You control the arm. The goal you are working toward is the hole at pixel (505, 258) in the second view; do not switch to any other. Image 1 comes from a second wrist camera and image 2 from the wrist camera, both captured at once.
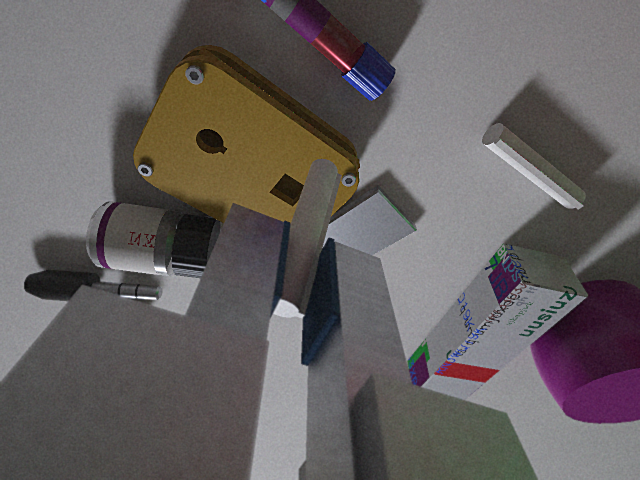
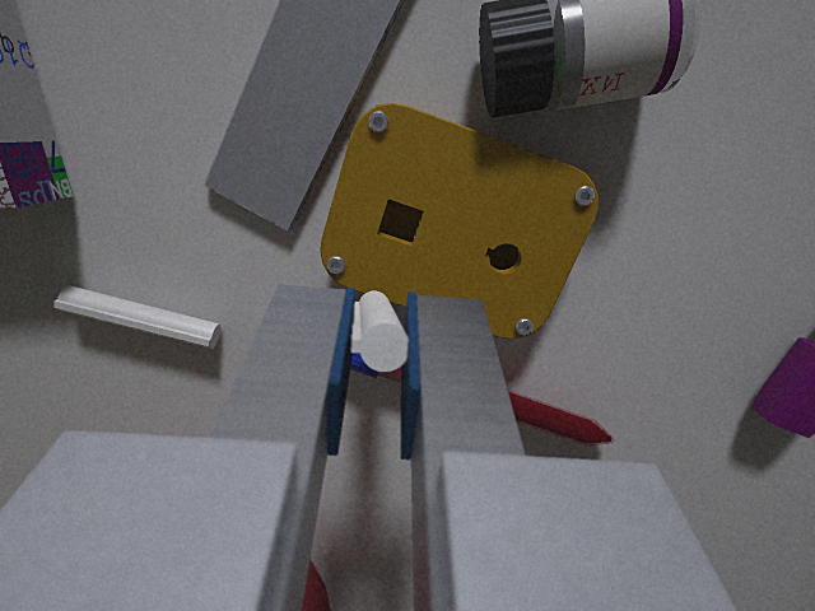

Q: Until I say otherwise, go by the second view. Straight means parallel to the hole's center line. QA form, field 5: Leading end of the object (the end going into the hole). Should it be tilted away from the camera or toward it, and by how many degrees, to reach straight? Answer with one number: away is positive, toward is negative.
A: -11°
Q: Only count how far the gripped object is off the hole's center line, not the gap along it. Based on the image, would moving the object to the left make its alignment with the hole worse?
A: Yes
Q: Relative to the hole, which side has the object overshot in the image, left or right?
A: Left
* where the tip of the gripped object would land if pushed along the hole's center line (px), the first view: (324, 148)
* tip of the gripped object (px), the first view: (324, 169)
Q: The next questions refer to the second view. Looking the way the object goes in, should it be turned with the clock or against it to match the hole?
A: With it
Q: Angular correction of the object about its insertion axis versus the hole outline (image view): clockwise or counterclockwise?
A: clockwise
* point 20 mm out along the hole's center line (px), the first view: (191, 179)
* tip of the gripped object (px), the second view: (374, 306)
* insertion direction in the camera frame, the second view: [0.02, -0.35, 0.94]
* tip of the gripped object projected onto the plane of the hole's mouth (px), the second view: (377, 291)
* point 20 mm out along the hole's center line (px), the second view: (521, 282)
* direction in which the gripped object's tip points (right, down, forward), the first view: [0.21, -0.77, 0.60]
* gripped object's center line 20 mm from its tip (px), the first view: (307, 223)
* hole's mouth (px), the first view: (209, 141)
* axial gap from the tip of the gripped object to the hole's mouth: 11.4 mm
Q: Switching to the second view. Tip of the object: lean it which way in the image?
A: Right
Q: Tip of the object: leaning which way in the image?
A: Left
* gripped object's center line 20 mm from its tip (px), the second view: (377, 320)
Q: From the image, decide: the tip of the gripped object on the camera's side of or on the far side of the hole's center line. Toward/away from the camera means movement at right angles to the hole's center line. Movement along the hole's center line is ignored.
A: far side
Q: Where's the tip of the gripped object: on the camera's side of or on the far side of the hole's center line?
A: far side
